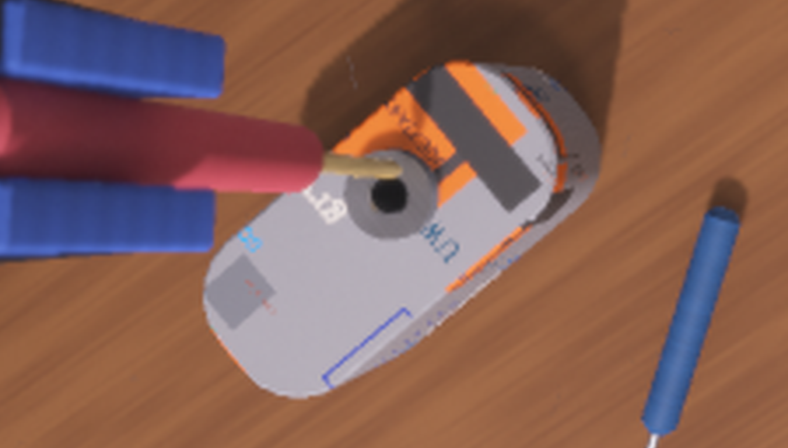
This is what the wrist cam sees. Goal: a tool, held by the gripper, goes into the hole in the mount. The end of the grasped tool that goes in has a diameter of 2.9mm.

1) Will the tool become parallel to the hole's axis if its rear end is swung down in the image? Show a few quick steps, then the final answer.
Leading end at (402, 170)
50 mm back along its center line: (212, 150)
If it were straight, that would be at (212, 195)
The difference has a component of 45.2 px up in the image
At about 8.93 px/mm, that's 45.2 / 8.93 = 5.1 mm
Its rear end leans asin(5.1 / 50) = 6° that way, so its leading end points down in the image
So: yes

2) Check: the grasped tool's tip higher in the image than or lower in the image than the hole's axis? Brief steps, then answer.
Leading end at (402, 170), hole at (387, 195)
Gap along the axis ≈ 1.5 mm
Pushed straight in, it lands at (406, 170)
Its miss has a component of 21.9 px up in the image
Scale that way ≈ 6.4 px/mm
Offset = 21.9 / 6.4 = 3.4 mm
So: higher

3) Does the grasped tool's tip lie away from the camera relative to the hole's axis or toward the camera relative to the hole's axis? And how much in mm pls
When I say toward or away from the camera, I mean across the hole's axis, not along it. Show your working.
Leading end at (402, 170), hole at (387, 195)
Gap along the axis ≈ 1.5 mm
Pushed straight in, it lands at (406, 170)
Its miss has a component of 22.4 px toward the camera
Scale that way ≈ 6.17 px/mm
Offset = 22.4 / 6.17 = 3.6 mm
So: 3.6 mm toward

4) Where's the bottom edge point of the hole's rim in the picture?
(390, 213)

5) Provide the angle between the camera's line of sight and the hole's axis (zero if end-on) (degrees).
25

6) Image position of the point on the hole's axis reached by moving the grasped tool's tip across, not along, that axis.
(383, 195)
